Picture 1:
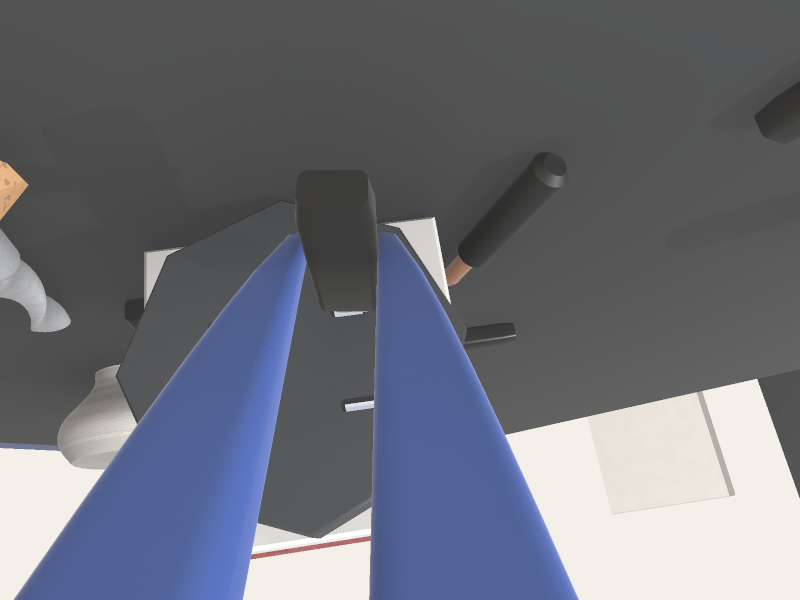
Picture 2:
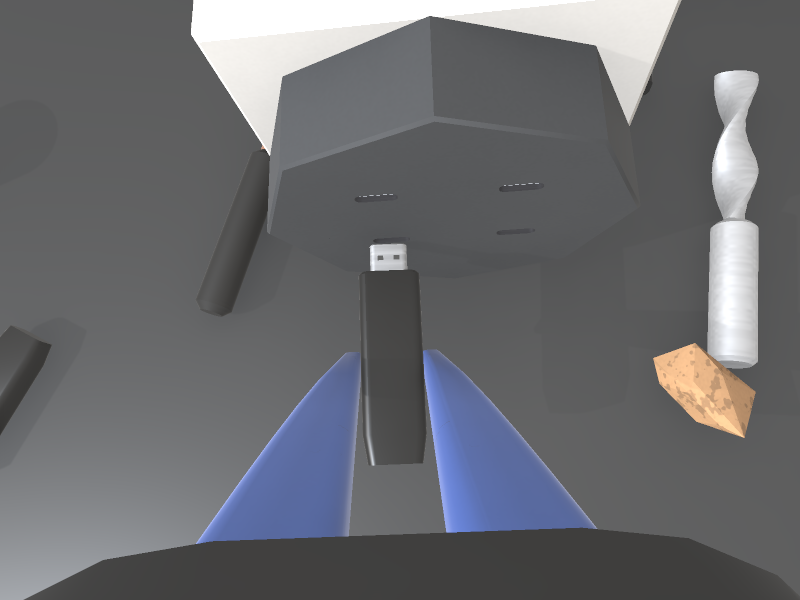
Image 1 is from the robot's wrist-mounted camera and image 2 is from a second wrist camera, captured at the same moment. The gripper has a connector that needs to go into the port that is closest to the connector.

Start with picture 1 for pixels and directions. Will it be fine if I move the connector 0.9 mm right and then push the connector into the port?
No. That move goes the wrong way. Tilt the connector's rear end 3 degrees toward the camera, pivoting on its leading end. Turn it 8 degrees counterclockwise, as seen from its rear end. Shift the connector 0.9 mm left. Then push it straight in.
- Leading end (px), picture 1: (351, 307)
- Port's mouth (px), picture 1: (348, 309)
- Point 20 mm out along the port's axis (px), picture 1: (342, 275)
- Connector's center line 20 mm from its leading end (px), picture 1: (345, 267)
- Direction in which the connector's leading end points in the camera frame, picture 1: [0.00, 0.41, 0.91]
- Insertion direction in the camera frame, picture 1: [-0.02, 0.36, 0.93]
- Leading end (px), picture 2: (388, 245)
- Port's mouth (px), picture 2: (391, 240)
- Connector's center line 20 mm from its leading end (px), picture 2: (391, 332)
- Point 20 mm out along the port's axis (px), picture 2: (393, 325)
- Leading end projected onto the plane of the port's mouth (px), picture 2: (387, 240)
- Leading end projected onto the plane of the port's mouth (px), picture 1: (352, 309)
